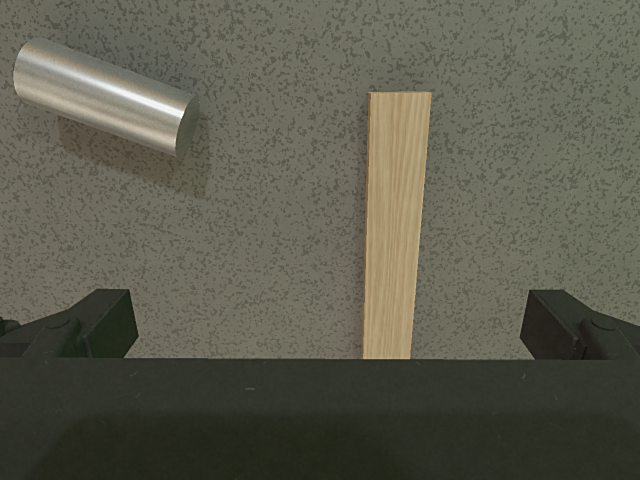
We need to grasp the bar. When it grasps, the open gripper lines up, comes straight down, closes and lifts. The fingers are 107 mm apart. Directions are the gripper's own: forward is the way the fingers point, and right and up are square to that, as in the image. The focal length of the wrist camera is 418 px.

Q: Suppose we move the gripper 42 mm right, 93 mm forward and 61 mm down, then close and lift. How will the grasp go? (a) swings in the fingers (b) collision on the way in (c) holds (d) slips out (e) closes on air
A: e
